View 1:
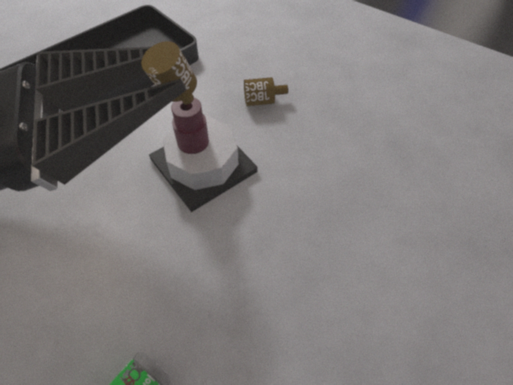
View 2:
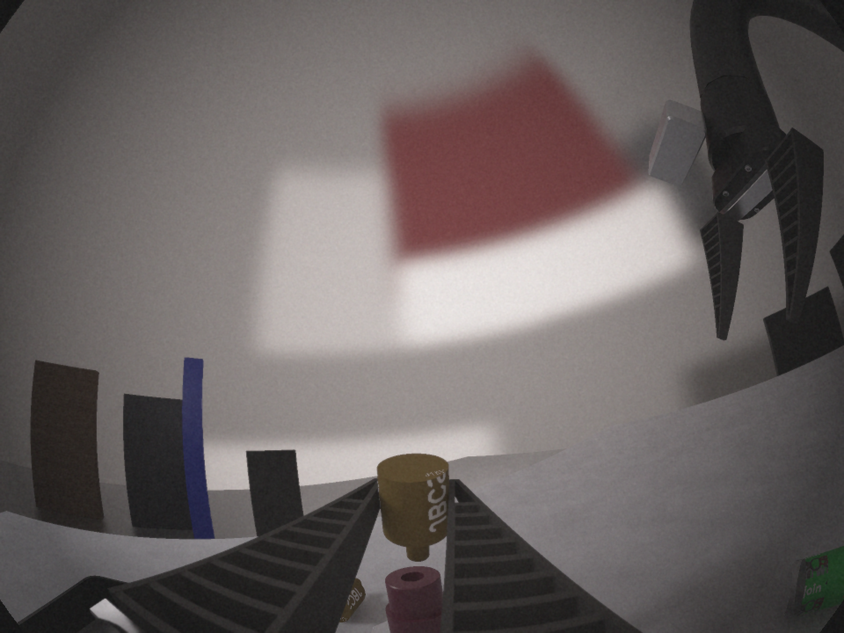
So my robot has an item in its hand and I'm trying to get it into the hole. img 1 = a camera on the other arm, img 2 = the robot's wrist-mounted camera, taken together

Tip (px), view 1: (188, 99)
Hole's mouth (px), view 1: (186, 106)
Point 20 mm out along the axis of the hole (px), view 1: (182, 84)
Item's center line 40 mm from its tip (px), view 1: (161, 59)
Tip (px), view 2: (418, 555)
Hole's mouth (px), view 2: (412, 576)
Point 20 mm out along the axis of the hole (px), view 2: (405, 533)
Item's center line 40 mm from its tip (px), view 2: (412, 469)
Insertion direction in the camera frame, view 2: [0.12, 0.93, -0.34]
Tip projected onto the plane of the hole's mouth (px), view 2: (421, 573)
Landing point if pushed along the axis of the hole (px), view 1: (190, 108)
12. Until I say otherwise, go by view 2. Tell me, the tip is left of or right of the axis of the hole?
Right
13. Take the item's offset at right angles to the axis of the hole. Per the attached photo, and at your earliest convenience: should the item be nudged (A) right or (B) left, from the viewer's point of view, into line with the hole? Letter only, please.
B
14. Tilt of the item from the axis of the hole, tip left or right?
Left
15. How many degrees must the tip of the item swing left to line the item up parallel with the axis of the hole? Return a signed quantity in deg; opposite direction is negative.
-3
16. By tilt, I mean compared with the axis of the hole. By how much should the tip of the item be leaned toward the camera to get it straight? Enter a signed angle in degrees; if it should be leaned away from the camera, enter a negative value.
18°
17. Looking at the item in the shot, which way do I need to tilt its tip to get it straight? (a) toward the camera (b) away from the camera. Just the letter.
a
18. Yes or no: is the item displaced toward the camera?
No
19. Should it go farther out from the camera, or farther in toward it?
Farther in toward the camera, 1.7 mm.
